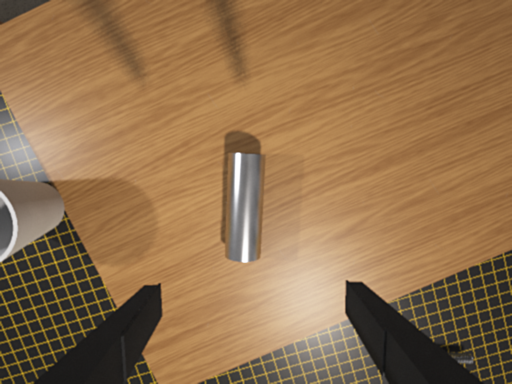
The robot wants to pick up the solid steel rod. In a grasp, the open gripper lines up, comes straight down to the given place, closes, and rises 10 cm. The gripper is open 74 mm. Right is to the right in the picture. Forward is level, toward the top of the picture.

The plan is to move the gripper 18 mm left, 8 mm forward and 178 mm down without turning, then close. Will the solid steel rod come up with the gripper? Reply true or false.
true

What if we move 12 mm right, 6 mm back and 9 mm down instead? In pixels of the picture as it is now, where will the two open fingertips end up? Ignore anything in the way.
(196, 303) and (366, 300)

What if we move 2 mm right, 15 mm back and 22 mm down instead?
(179, 308) and (333, 306)

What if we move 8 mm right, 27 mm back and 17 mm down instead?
(190, 336) and (347, 334)

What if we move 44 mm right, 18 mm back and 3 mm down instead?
(270, 335) and (444, 332)
